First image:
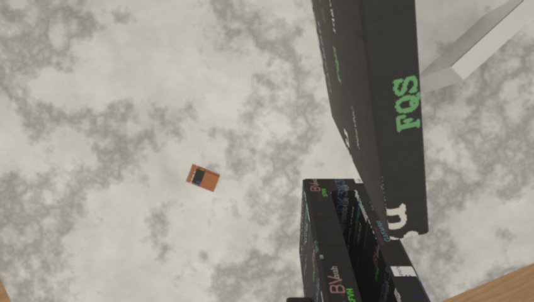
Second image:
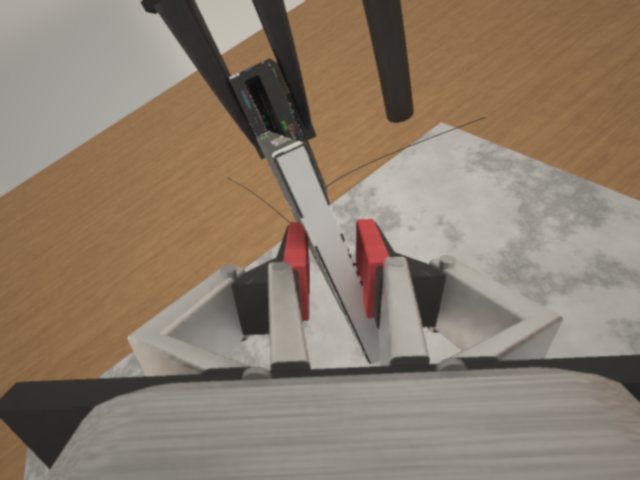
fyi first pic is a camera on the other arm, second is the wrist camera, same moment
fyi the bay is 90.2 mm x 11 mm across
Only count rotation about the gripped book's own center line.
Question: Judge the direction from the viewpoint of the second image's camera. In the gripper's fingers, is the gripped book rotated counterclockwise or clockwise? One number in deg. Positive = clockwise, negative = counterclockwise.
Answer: -20
